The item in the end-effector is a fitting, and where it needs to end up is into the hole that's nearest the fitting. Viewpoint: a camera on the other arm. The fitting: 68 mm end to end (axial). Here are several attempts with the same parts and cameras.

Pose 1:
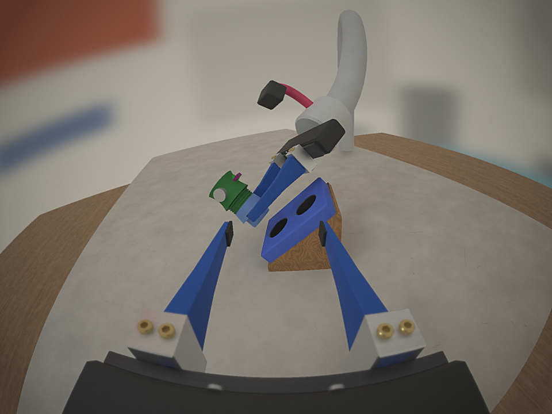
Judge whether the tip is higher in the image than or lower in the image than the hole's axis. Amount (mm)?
Lower, 5.0 mm
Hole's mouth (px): [278, 227]

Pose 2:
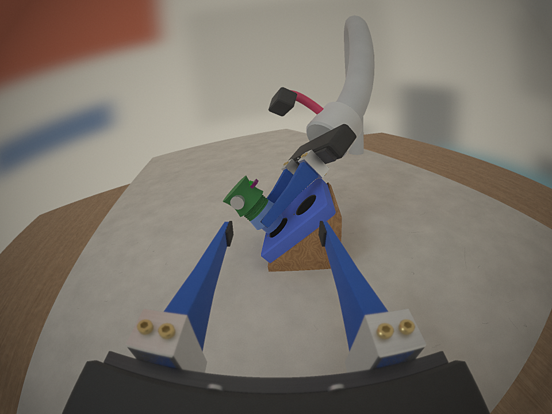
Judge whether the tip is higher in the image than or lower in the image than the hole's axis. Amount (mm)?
0.0 mm
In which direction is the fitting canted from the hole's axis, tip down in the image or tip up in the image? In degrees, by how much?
0 deg
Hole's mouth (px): [278, 227]

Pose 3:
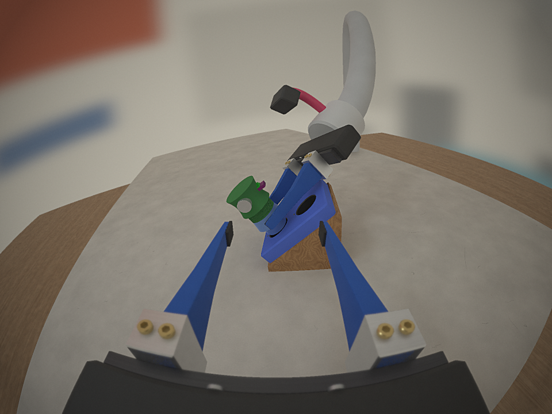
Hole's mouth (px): [278, 227]

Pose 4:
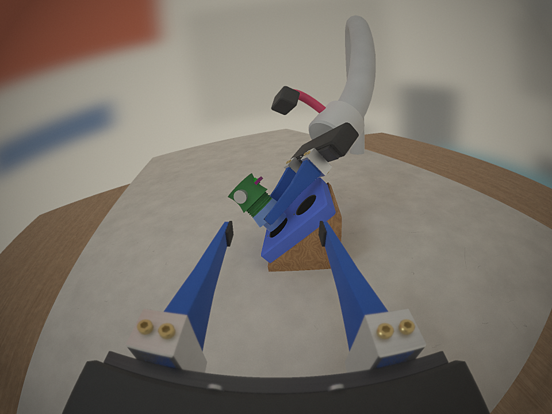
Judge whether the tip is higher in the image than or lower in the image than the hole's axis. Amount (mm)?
Higher, 3.7 mm
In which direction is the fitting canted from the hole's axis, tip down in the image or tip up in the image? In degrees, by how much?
Down, 3 deg
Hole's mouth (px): [278, 227]

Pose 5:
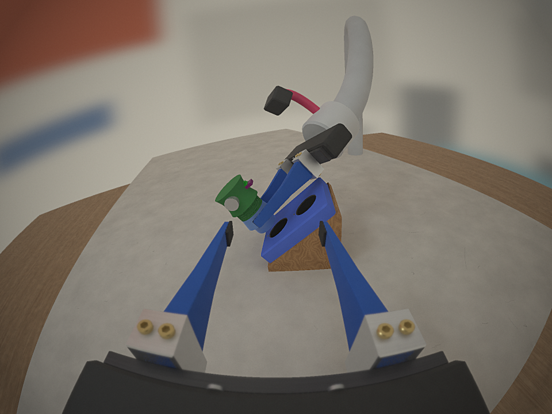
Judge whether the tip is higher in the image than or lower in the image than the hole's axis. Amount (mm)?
Lower, 6.4 mm
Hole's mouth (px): [278, 227]

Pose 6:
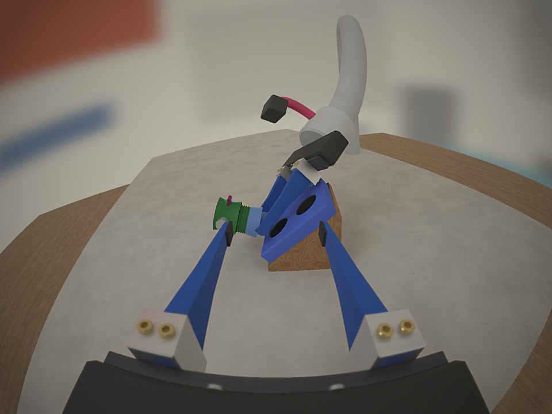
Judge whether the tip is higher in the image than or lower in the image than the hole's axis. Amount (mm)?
Lower, 4.9 mm
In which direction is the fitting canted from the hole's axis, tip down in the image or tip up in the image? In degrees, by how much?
Up, 29 deg
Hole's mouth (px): [278, 227]
